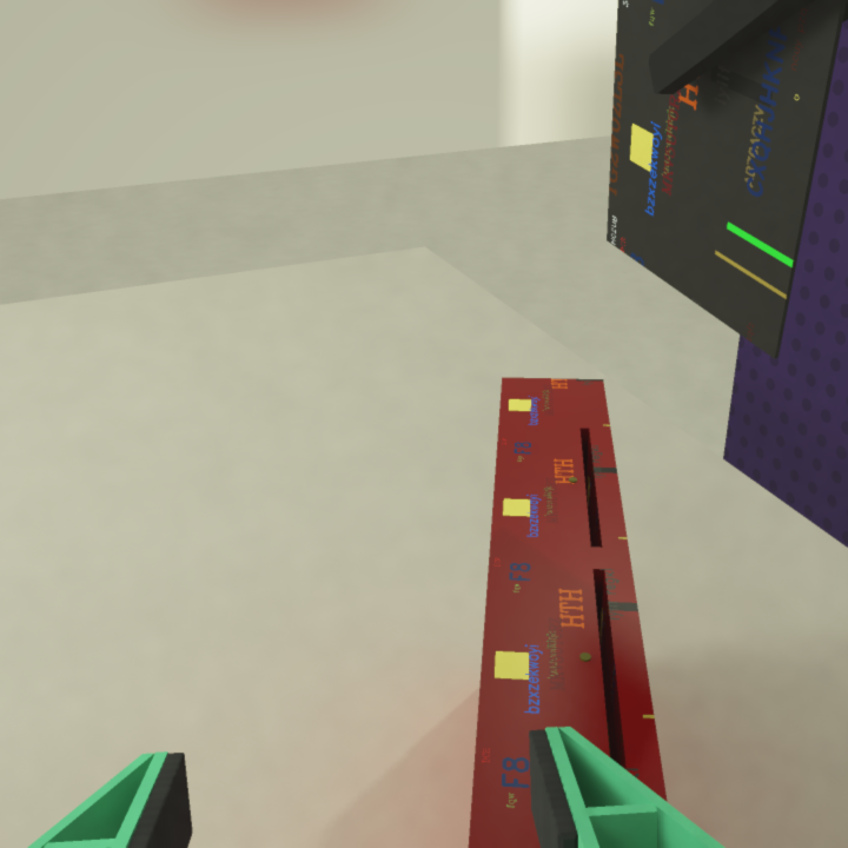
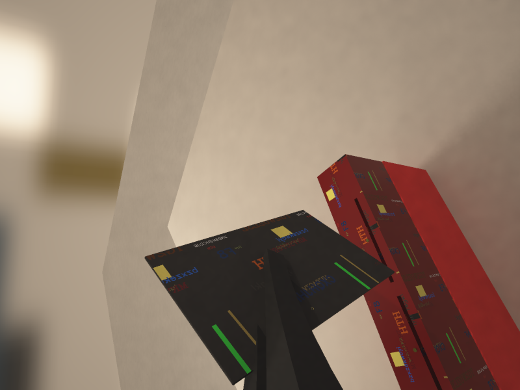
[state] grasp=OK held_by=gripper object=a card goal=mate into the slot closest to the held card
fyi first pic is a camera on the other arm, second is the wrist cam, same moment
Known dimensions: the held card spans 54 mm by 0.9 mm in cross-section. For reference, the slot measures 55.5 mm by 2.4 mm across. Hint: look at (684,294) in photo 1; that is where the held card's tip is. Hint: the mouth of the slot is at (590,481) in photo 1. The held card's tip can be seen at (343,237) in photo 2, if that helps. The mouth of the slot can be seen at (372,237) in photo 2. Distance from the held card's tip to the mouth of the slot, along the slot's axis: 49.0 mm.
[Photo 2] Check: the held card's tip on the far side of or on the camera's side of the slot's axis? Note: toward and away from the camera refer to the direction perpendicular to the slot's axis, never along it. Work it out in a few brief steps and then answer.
Photo 2: tip at (343,237), slot at (372,237)
Photo 1: tip at (684,294), slot at (590,481)
Let g be the gap along the axis, d the offset away from photo 2's camera, and s the offset downward in photo 2
s ≈ -0.6 mm
In photo 2 it looks 13.1 mm out along the axis: 0.56 g + 0.83 d = 13.1
In photo 1 it looks 40.2 mm out along the axis: 0.87 g + 0.15 d - 0.48 s = 40.2
Solving: g = 48.8 mm, d = -17.2 mm
Answer: camera's side
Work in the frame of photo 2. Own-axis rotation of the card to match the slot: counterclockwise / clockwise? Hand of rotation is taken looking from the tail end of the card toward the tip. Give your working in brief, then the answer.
Across its tip, its midline runs from (305,211) to (391,270)
Matched to the slot, that would run from (317,192) to (372,287)
So it's rolled about 32° counterclockwise
Answer: clockwise
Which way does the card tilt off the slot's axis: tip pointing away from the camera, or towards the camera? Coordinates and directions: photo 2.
away
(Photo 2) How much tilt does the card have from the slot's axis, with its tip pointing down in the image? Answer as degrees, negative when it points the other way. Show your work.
Tip at (343,237)
50 mm back along its center line: (267,271)
If it were straight, that would be at (259,241)
The difference has a component of 30.4 px down in the image
At about 2.67 px/mm, that's 30.4 / 2.67 = 11.4 mm
Its tail end leans asin(11.4 / 50) = 13° that way, so its tip points up in the image
Answer: -13
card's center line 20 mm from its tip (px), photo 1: (693,207)
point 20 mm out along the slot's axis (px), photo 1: (594,405)
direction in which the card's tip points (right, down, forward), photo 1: [0.08, 0.76, 0.64]
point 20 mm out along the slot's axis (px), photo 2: (352,238)
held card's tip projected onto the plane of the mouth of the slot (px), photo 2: (399,235)
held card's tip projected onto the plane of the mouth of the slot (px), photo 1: (663,496)
